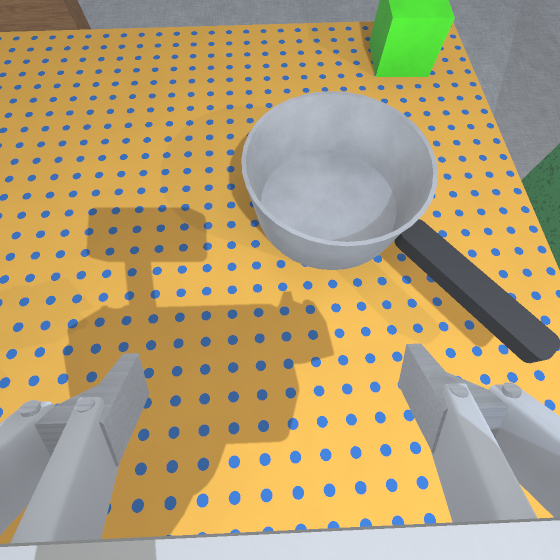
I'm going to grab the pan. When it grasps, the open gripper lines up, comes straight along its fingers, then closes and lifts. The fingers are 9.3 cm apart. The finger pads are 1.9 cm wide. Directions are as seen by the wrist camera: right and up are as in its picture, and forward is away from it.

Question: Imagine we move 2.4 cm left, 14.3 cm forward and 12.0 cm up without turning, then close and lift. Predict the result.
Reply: It swings in the fingers, since they grip too far from its center of mass.

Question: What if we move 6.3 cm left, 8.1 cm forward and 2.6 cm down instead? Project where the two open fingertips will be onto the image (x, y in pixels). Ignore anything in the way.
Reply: (94, 378) and (249, 373)
